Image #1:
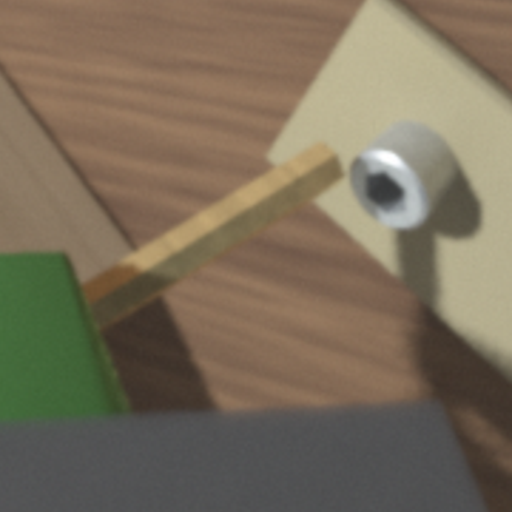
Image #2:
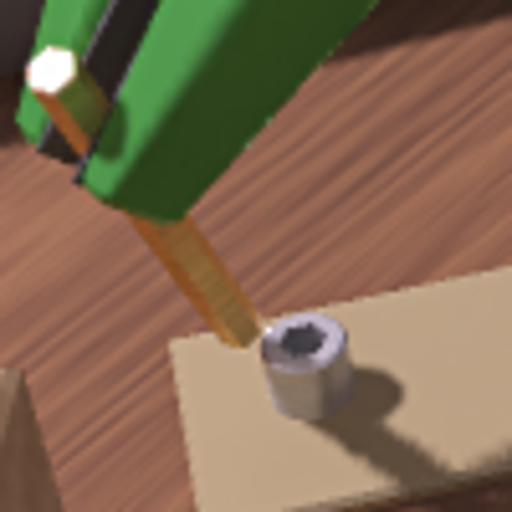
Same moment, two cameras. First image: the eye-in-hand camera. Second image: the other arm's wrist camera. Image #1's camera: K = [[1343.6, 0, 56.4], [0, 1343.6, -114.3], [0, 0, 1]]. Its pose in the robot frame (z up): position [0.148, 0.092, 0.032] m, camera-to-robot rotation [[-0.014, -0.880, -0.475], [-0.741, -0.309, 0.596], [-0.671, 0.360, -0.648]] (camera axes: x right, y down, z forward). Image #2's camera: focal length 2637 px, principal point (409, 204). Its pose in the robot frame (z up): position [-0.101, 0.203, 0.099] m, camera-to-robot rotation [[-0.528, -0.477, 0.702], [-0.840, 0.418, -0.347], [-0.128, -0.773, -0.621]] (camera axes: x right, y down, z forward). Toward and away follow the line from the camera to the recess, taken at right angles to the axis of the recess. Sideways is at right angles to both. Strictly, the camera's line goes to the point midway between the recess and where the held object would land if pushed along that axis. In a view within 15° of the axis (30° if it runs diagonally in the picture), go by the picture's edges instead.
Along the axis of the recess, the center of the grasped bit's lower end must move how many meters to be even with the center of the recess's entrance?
0.002 m

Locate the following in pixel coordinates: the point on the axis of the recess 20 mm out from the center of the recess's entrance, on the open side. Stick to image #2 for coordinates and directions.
(266, 166)

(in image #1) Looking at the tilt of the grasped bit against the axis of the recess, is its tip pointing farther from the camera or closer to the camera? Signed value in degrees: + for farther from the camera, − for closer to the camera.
-19.6

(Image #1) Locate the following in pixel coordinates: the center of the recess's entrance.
(385, 192)

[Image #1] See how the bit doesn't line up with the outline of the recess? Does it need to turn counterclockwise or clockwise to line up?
clockwise

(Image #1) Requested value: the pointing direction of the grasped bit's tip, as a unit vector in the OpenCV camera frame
[0.85, -0.42, 0.32]

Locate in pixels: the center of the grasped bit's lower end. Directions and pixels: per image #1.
(332, 161)

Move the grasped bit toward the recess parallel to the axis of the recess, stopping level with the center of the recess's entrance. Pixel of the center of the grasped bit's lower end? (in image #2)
(245, 347)

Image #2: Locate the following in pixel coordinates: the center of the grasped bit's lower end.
(242, 330)

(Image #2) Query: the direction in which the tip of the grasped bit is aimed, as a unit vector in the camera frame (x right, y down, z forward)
[0.28, 0.49, 0.83]

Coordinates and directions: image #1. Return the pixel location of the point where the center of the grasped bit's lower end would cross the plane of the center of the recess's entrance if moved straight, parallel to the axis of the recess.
(344, 149)

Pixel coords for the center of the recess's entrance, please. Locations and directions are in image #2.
(302, 340)

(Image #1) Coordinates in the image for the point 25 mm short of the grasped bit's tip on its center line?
(100, 302)
